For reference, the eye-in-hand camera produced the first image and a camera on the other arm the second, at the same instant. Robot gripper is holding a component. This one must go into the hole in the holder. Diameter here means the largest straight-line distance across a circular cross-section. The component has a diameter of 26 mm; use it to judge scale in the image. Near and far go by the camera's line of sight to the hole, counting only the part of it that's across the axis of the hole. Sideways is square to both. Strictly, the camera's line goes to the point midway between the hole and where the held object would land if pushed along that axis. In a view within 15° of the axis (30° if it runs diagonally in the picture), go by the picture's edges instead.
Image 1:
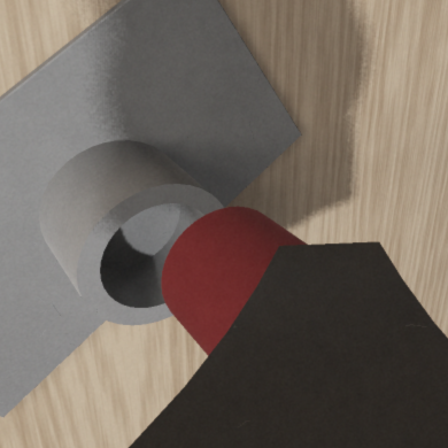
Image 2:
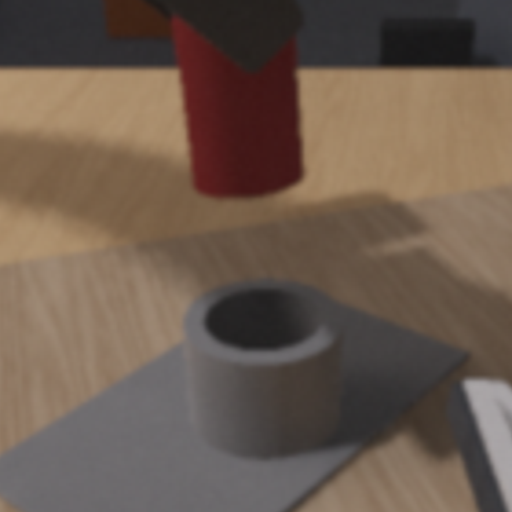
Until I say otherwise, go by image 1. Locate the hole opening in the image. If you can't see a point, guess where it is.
(160, 256)
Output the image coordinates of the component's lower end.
(224, 267)
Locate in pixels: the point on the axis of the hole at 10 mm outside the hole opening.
(179, 278)
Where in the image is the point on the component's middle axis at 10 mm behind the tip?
(249, 289)
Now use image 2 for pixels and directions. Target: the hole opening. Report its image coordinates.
(262, 318)
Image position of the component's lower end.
(248, 181)
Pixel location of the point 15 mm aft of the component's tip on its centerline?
(242, 116)
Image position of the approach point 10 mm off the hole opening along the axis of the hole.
(261, 281)
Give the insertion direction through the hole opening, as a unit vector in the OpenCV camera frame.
[0.05, 0.80, 0.60]
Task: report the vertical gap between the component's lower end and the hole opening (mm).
29
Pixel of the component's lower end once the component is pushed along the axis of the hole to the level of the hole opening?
(252, 289)
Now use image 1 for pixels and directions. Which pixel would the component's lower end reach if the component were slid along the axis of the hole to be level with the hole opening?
(162, 205)
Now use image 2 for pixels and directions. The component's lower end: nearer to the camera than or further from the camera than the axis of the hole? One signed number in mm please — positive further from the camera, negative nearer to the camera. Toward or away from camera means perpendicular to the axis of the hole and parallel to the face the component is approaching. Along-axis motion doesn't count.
14
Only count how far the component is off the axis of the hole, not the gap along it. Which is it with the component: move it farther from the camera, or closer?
Move it closer to the camera, 14 mm.
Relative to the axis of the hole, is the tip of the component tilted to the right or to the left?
right
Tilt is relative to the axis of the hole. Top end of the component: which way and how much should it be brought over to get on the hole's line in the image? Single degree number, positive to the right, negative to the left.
3.5°
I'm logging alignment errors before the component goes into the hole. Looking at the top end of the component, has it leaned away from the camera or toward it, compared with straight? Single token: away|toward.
away
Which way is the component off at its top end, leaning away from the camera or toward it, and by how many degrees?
Away from the camera, 5.7°
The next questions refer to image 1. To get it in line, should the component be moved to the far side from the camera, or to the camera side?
To the far side from the camera, 11 mm.
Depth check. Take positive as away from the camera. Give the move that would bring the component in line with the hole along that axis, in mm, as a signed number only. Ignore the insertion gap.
+11
